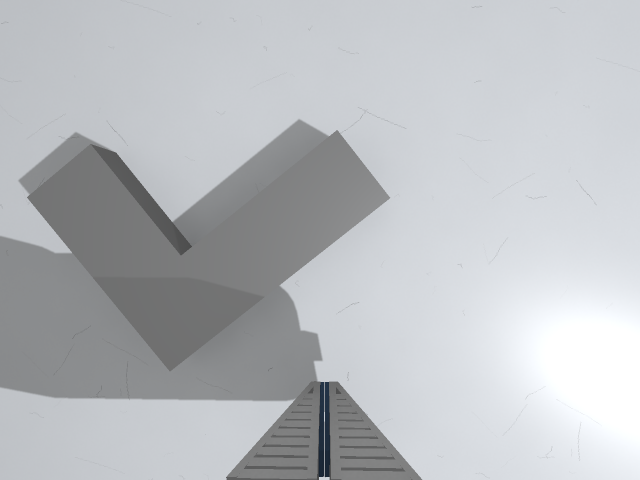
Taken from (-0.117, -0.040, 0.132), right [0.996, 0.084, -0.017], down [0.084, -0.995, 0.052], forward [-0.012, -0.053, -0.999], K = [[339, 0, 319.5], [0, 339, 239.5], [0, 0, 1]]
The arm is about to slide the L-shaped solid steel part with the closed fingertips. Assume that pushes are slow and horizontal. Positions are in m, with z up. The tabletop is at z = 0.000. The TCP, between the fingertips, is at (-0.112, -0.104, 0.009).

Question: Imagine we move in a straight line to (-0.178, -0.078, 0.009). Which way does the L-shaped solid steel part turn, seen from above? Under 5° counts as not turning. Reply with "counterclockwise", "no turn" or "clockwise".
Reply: clockwise
